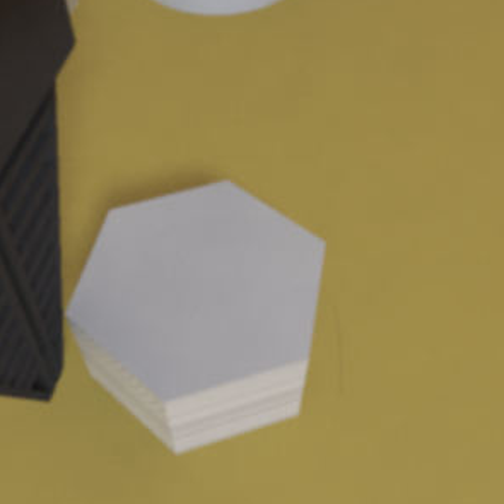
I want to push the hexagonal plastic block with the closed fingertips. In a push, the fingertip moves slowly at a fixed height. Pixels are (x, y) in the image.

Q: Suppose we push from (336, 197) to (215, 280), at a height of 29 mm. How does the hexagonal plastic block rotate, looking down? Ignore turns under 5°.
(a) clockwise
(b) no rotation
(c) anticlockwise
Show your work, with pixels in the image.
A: In the image, it goes mostly left.
The center of mass is at (202, 311). Projected to the push's height, it's at (201, 290).
The push's line passes through the center of mass.
Pushing left, through the center of mass, slides it with almost no turn.
Answer: b
